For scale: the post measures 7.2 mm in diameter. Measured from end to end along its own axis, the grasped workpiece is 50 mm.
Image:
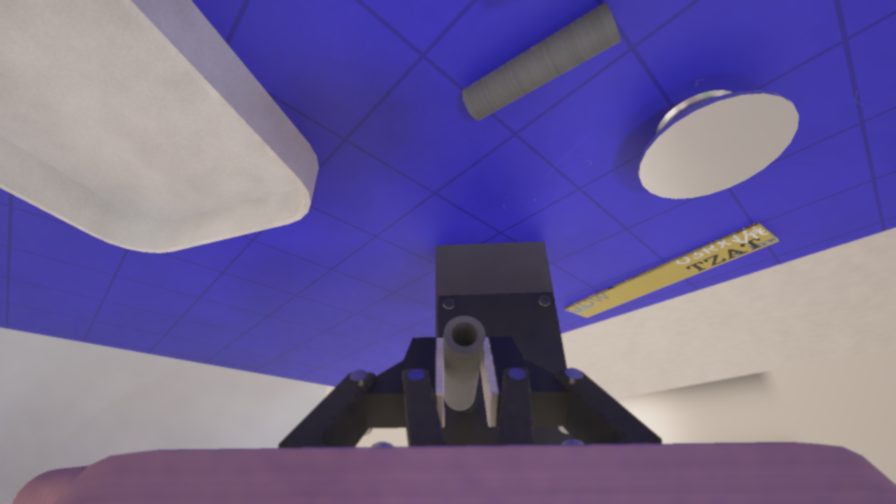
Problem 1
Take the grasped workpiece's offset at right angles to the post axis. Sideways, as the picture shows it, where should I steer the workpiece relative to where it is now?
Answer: Further right
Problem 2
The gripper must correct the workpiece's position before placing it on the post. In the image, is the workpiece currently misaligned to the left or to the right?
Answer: To the left
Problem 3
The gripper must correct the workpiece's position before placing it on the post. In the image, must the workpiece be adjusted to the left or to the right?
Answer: To the right
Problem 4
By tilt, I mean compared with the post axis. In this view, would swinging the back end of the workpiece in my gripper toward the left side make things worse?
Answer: No
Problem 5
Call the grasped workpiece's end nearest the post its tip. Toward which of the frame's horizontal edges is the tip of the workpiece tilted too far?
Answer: Toward the bottom edge
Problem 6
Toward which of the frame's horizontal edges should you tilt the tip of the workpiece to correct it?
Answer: Toward the top edge
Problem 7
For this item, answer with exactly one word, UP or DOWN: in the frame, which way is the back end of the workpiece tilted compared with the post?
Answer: UP
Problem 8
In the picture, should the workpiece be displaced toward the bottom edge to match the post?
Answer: No
